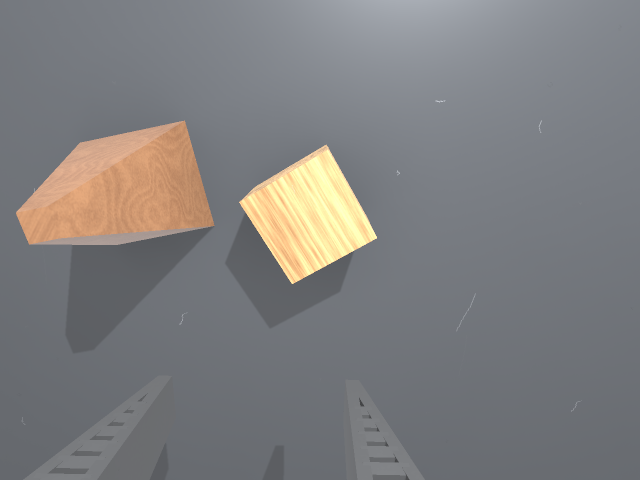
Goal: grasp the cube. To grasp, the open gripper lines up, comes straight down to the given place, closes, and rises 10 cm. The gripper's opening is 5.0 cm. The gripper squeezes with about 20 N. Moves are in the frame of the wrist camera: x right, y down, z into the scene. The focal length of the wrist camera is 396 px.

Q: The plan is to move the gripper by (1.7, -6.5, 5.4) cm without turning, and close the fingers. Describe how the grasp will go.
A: A finger hits the cube on the way in.

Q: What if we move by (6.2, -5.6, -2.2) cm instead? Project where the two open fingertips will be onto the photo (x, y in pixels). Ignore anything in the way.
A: (400, 199) and (609, 204)

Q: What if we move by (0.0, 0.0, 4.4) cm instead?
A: (214, 353) and (337, 356)

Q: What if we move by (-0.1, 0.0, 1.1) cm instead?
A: (184, 382) and (338, 386)

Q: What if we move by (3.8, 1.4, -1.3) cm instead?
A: (302, 471) and (494, 475)

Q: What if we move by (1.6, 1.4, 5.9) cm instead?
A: (260, 376) and (373, 379)

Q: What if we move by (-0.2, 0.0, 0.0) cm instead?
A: (167, 397) and (337, 400)
